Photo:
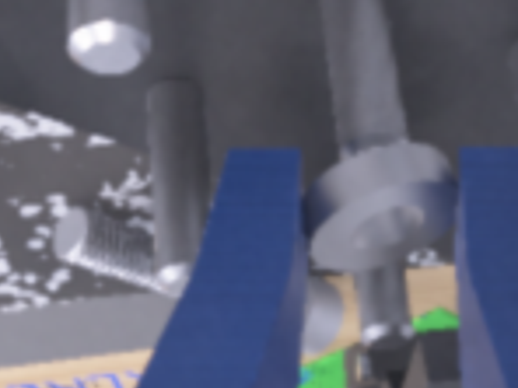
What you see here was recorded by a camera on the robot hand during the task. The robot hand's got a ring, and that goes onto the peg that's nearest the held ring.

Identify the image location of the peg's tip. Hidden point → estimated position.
(375, 160)
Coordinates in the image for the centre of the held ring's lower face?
(372, 189)
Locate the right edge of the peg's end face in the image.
(400, 156)
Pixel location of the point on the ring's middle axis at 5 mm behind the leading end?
(386, 224)
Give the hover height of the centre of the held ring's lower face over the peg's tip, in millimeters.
4.2 mm
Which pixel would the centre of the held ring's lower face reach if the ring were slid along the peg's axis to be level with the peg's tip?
(368, 159)
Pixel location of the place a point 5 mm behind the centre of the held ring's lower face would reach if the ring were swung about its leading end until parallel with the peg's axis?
(377, 226)
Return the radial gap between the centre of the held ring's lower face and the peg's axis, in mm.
1.0 mm
